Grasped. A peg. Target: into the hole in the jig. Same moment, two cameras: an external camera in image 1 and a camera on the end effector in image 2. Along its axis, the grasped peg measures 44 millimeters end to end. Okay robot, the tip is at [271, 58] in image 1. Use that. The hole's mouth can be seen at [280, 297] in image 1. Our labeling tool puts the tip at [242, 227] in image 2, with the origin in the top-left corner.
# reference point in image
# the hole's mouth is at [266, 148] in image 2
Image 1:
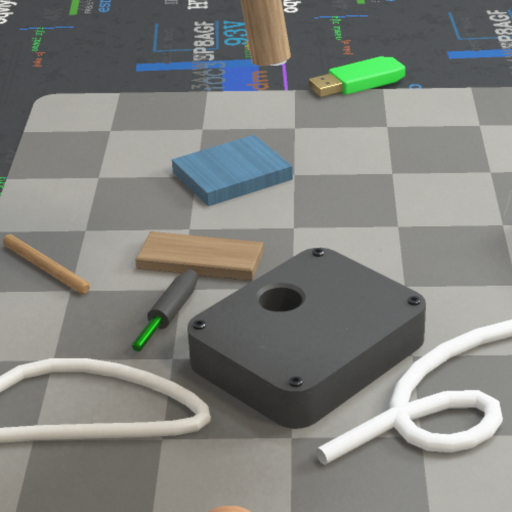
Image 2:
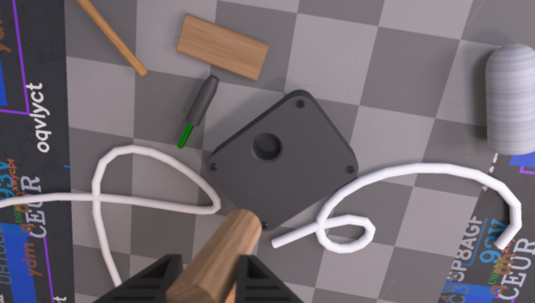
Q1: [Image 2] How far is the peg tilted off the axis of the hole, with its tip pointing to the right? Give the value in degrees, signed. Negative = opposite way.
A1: +9

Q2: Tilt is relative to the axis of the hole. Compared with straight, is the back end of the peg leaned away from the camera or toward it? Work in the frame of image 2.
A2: Toward the camera

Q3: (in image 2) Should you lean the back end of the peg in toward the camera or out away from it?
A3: away

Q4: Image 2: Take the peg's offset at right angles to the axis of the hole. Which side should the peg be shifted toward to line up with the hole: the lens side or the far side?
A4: the far side
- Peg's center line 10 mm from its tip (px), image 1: [265, 28]
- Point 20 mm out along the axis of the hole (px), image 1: [279, 250]
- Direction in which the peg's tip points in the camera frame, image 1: [0.16, 0.87, 0.46]
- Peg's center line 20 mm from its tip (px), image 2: [223, 256]
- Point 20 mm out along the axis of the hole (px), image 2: [263, 162]
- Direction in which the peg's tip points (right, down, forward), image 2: [0.20, -0.22, 0.95]
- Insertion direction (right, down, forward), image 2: [0.09, -0.35, 0.93]
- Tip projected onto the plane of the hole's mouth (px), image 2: [266, 138]
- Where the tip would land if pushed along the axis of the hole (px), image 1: [278, 288]

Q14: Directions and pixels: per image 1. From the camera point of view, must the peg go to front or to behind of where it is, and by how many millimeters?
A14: To front, 5.6 mm

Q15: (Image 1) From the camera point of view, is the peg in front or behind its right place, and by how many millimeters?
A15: Behind, 5.6 mm

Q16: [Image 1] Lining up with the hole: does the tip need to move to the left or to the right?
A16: Right
